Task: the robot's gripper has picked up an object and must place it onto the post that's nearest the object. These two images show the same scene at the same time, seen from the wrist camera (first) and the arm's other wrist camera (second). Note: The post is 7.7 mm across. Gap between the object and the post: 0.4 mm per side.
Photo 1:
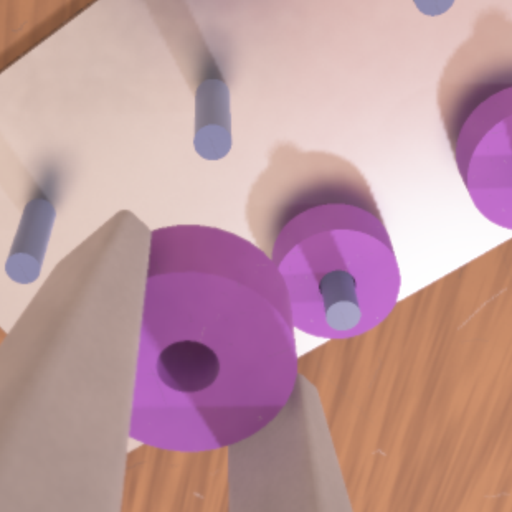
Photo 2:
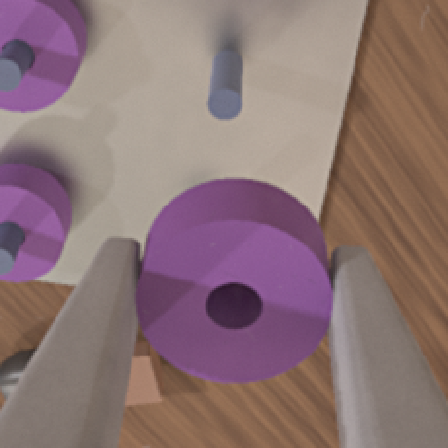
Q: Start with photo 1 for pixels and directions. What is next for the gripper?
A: Move the object 3.4 mm to the right and 1.7 mm away from the viewer. Then guide it straight on.
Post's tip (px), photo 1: [212, 142]
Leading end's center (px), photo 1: [189, 314]
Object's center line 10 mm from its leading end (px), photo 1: [188, 352]
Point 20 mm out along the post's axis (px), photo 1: [212, 185]
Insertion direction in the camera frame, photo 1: [0.01, -0.55, 0.83]
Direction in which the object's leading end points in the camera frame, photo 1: [0.01, -0.55, 0.83]
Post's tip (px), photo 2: [224, 104]
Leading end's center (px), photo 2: [235, 259]
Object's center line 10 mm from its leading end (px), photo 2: [234, 293]
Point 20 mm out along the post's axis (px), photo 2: [222, 141]
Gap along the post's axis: 67.3 mm
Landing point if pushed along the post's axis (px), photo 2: [240, 99]
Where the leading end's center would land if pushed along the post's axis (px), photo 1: [196, 134]
